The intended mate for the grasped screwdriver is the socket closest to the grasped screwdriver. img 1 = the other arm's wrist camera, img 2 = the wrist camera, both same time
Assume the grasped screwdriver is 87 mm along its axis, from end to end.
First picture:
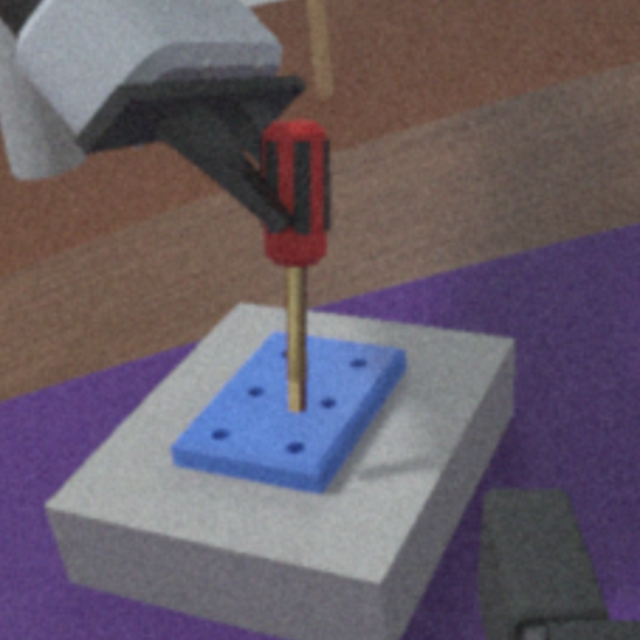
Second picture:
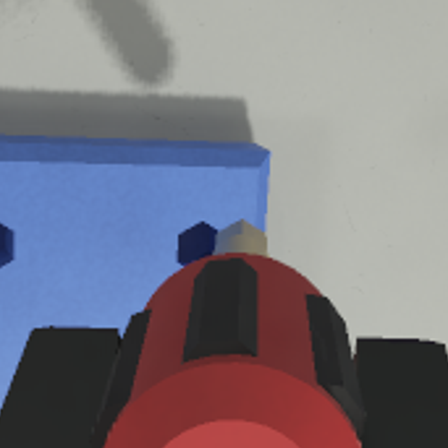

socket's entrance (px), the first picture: (295, 447)
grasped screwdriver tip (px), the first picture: (297, 410)
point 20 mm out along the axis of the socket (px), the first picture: (288, 394)
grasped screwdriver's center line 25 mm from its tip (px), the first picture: (296, 331)
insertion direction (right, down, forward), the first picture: [0.08, 0.79, 0.61]
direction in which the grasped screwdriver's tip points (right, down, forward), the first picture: [0.00, 0.92, 0.40]
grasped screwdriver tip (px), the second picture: (241, 246)
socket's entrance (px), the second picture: (201, 248)
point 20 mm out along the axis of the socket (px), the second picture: (243, 281)
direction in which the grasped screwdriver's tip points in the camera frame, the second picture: [0.02, -0.37, 0.93]
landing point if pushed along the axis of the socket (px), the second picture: (209, 223)
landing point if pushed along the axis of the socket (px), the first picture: (303, 451)
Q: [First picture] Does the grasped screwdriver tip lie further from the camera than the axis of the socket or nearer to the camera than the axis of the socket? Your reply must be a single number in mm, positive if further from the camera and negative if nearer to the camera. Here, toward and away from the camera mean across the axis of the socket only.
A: -2
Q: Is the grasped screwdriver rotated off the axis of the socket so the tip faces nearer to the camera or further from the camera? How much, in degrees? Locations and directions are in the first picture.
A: nearer, 14°
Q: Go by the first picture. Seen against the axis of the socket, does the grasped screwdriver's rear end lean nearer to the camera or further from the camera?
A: further
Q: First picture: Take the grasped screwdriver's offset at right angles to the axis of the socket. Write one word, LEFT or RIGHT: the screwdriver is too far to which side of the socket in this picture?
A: RIGHT
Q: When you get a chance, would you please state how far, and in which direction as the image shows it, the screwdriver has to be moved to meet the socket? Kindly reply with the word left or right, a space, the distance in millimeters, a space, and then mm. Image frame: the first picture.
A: left 2 mm
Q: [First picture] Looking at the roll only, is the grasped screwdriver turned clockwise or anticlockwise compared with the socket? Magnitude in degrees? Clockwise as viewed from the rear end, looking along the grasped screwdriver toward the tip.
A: anticlockwise, 2°
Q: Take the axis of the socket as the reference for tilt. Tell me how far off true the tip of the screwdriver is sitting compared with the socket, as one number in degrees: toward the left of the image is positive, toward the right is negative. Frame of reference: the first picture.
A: 6°
